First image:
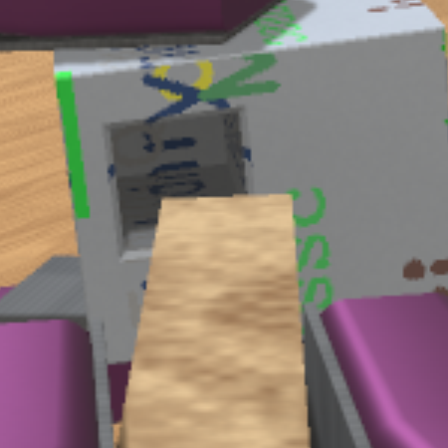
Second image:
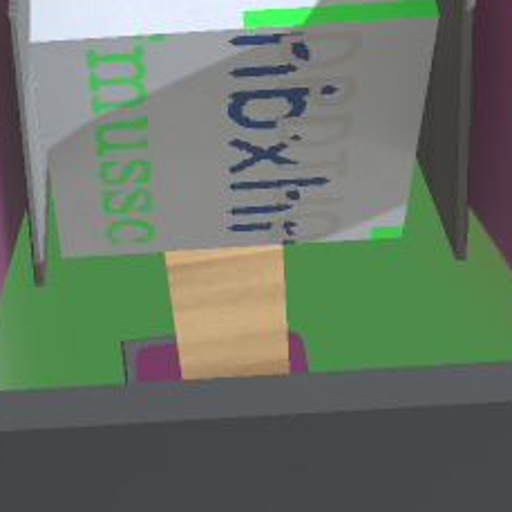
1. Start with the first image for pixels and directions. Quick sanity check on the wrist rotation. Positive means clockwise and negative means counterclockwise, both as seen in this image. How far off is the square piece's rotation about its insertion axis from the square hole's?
4°

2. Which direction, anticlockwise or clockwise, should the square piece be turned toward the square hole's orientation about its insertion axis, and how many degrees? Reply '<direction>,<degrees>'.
anticlockwise,4

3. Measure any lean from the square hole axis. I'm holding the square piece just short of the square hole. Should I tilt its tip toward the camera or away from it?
Toward the camera.

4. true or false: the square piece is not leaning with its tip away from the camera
false

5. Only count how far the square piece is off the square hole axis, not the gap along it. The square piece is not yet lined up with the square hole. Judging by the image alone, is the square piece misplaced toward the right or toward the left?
Toward the right

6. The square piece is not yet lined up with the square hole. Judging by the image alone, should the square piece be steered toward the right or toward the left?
Toward the left

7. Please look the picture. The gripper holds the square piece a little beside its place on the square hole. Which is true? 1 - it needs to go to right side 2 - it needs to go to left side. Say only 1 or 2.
2

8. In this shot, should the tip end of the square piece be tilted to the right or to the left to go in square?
It should be tilted to the left.

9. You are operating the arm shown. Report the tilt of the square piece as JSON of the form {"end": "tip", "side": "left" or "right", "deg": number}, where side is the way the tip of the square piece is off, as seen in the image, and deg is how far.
{"end": "tip", "side": "right", "deg": 5}

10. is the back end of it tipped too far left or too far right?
left

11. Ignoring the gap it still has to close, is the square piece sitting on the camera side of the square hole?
No
